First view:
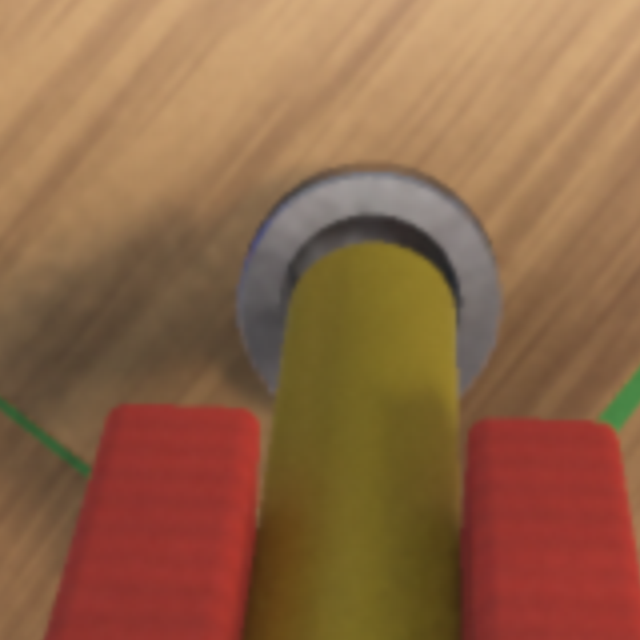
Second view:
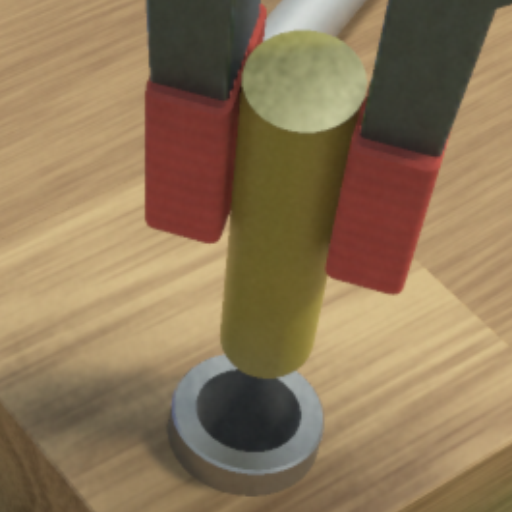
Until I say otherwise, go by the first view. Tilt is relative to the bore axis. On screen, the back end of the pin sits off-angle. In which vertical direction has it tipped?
Down
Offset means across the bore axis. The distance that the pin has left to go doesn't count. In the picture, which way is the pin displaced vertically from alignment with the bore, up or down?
Up
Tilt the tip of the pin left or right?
Left
